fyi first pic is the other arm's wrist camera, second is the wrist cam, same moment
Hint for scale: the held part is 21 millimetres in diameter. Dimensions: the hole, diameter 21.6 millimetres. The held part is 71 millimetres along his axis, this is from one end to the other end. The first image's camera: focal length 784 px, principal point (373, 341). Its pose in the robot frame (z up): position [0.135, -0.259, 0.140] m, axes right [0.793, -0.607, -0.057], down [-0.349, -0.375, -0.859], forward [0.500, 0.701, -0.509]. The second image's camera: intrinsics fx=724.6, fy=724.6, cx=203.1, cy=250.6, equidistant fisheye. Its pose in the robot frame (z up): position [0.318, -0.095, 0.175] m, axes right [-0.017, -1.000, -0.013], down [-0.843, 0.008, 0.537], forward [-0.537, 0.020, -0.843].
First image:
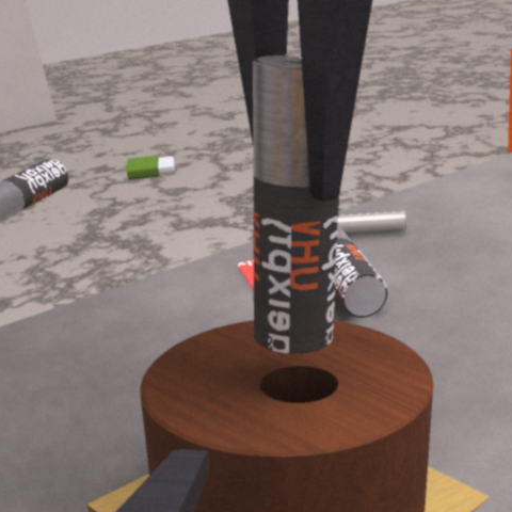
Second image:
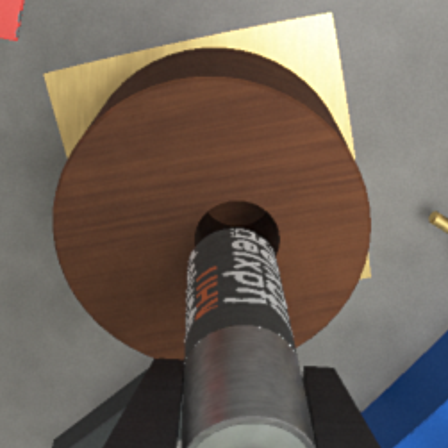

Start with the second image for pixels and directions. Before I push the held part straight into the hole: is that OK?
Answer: No. Swing the held part's back end 2 degrees left, pivoting on its leading end. Move the held part 1.1 mm right and 1.0 mm toward the camera. Then push it straight in.
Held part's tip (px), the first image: (293, 336)
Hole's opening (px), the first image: (299, 383)
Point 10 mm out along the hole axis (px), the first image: (298, 351)
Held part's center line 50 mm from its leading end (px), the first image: (297, 149)
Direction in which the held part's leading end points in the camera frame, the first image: [-0.07, 0.89, 0.45]
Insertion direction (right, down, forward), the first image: [-0.03, 0.90, 0.43]
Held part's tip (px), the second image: (232, 269)
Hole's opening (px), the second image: (237, 240)
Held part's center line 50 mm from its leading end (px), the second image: (243, 395)
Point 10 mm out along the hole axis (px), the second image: (237, 258)
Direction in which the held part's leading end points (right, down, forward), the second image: [0.00, -0.41, 0.91]
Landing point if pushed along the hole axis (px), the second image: (232, 244)
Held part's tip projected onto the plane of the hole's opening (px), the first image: (294, 383)
